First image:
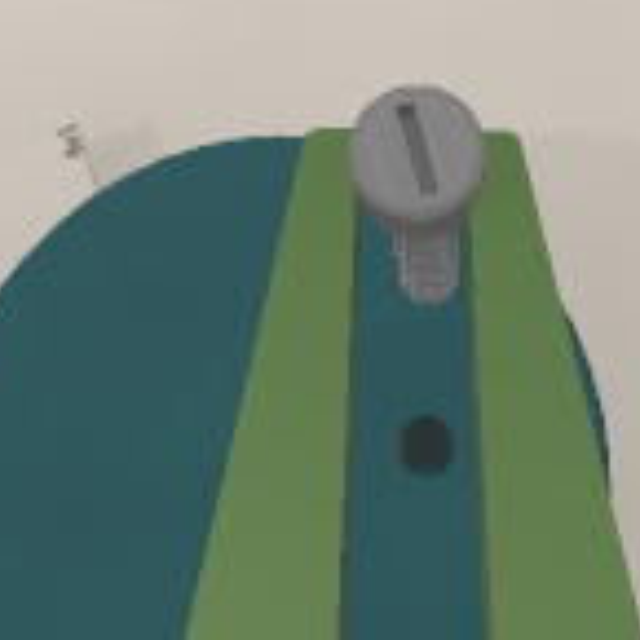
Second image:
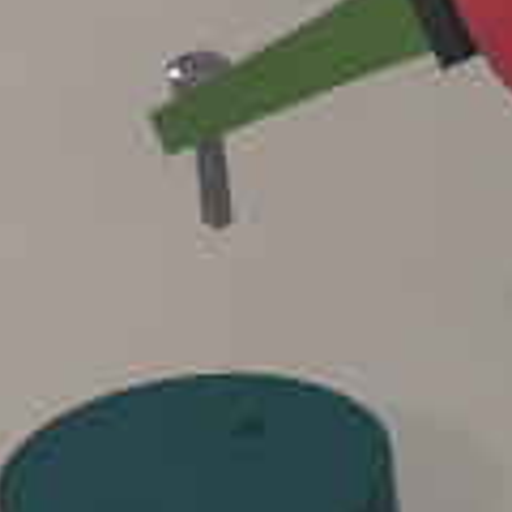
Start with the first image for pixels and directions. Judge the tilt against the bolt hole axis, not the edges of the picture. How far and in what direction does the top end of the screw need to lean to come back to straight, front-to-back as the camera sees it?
4° away from the camera
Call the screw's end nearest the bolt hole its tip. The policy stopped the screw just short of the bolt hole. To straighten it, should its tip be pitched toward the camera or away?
Its tip should be pitched toward the camera.
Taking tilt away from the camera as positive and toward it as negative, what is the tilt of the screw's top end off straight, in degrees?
-4°
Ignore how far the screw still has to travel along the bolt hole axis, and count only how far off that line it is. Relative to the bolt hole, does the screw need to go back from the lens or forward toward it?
Forward toward the lens, 3 mm.
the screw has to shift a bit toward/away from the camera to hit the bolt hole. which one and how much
toward, 3 mm
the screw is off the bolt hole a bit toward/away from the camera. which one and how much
away, 3 mm
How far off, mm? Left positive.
-1 mm
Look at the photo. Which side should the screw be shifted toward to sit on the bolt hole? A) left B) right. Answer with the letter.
A
